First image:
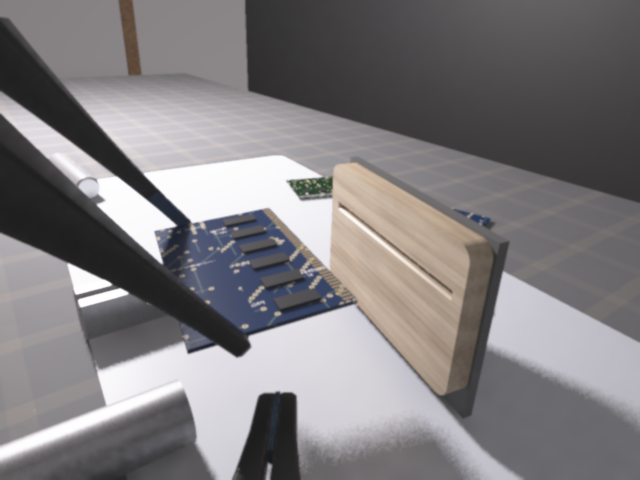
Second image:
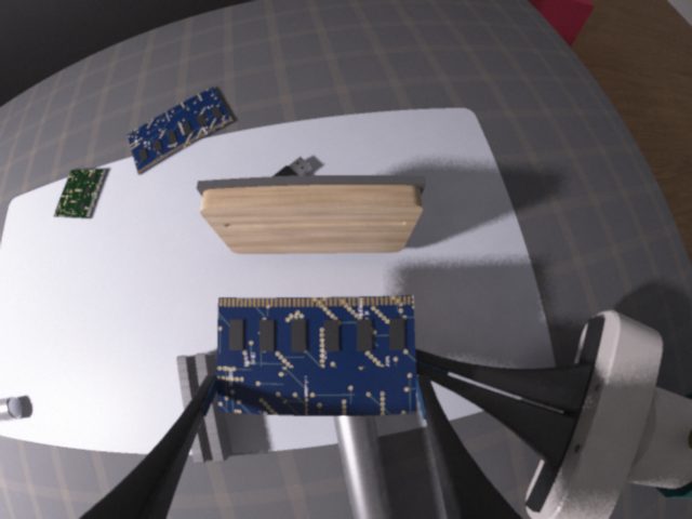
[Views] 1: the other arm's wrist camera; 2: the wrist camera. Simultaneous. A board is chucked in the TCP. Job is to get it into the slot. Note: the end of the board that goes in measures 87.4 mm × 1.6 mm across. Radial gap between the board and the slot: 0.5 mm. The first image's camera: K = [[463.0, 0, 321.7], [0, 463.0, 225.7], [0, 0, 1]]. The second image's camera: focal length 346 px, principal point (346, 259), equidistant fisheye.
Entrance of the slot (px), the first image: (384, 241)
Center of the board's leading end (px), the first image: (304, 245)
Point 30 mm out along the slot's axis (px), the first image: (320, 253)
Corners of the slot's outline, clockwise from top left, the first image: (340, 203), (449, 290), (448, 296), (340, 208)
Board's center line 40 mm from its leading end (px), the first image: (201, 270)
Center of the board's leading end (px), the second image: (313, 297)
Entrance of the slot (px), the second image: (313, 224)
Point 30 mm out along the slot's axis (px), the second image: (312, 284)
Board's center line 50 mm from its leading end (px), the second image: (314, 411)
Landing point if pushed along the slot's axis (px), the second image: (314, 219)
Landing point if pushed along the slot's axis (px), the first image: (386, 231)

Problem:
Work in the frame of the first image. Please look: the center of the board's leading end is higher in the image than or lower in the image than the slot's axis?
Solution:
Higher

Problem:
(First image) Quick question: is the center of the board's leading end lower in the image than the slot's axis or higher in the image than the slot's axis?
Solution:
Higher

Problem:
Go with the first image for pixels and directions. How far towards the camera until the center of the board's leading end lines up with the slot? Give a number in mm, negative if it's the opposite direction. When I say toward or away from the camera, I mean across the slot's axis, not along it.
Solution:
-3.3

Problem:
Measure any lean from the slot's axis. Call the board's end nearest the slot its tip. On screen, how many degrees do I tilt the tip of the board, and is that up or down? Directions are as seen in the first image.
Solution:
4°, down

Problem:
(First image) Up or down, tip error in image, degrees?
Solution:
Up 4°

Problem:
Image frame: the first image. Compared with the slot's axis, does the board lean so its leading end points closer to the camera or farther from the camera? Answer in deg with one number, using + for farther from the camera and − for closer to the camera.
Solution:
-2

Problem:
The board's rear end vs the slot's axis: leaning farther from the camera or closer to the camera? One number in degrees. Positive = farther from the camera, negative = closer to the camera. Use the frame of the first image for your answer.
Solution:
2

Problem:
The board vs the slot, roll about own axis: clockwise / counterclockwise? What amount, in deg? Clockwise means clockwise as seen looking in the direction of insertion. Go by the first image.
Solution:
Counterclockwise, 2°

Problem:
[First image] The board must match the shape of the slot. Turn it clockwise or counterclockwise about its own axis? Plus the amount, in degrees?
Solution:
Clockwise, 2°

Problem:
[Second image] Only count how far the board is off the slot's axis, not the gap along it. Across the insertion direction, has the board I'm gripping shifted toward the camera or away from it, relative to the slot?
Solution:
It has shifted toward the camera.
